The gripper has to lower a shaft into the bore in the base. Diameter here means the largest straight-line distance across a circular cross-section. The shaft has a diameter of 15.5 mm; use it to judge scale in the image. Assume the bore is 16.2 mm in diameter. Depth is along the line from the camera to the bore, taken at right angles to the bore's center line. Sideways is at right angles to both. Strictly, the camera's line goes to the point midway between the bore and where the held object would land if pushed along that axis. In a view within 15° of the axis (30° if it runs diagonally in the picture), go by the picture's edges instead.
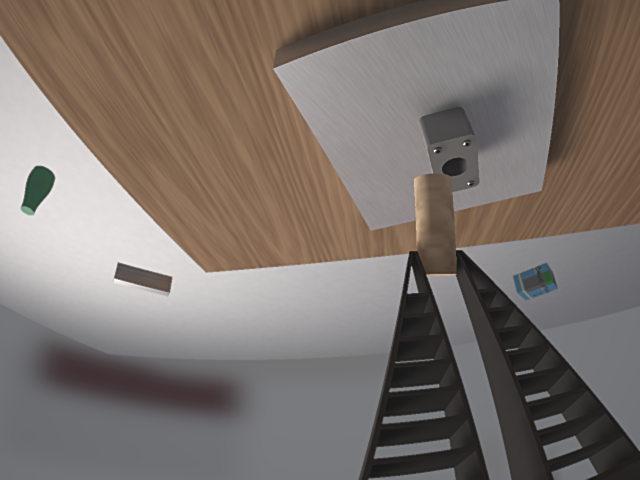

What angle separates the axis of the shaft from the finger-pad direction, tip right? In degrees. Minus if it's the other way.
2
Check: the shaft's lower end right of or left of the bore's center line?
Left
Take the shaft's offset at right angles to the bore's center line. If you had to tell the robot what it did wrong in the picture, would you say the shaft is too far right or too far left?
I'd say it's too far left.
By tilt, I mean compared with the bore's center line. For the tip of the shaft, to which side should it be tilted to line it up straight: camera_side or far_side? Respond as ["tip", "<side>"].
["tip", "far_side"]
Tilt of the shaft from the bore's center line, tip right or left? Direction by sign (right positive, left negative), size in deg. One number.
11
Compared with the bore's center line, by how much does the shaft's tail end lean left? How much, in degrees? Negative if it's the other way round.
11
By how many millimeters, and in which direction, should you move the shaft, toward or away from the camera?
46.5 mm away from the camera
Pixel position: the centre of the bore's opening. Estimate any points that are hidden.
(455, 167)
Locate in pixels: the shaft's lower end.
(432, 179)
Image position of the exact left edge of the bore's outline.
(442, 171)
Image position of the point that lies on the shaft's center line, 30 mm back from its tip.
(436, 253)
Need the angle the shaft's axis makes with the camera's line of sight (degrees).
72 degrees
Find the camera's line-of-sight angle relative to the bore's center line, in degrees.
52 degrees
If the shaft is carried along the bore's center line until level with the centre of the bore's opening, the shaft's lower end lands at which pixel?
(414, 116)
